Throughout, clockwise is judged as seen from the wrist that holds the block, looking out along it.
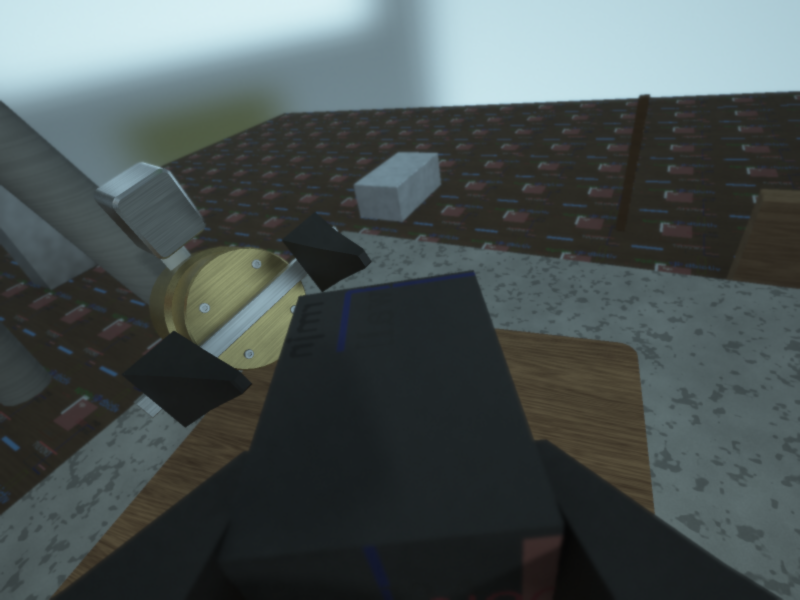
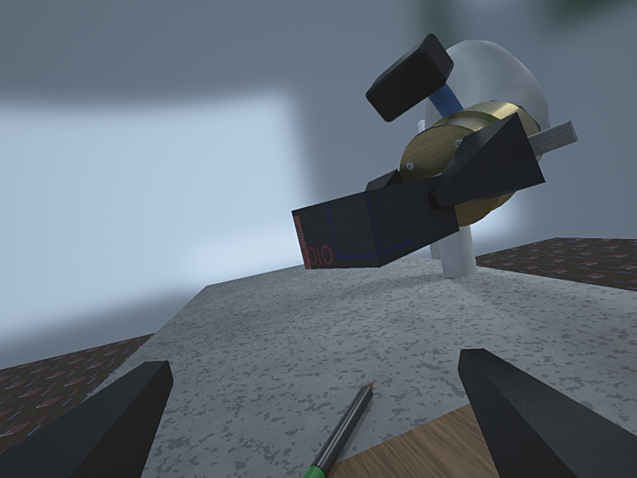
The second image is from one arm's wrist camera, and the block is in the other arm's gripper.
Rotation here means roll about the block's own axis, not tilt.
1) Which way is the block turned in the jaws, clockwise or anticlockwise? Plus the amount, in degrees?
7° anticlockwise

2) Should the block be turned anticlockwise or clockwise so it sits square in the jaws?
clockwise

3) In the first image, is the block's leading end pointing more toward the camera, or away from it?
away
